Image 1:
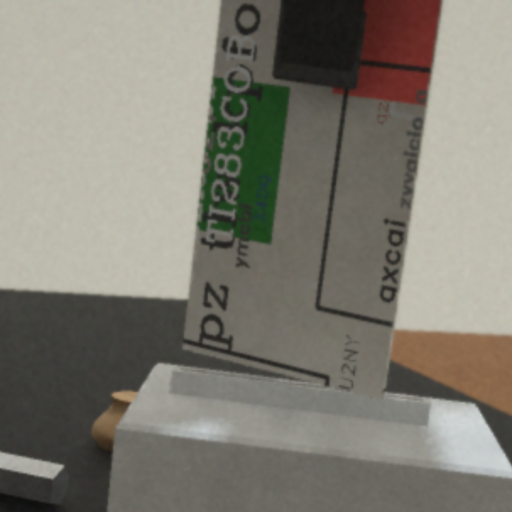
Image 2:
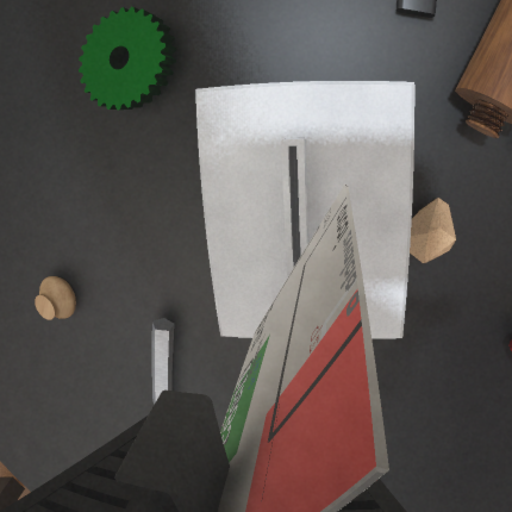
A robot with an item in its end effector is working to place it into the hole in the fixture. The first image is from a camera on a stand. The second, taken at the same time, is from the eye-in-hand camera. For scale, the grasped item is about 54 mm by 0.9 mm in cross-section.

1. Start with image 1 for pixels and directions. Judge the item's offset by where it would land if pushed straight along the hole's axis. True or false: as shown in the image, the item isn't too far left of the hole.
False
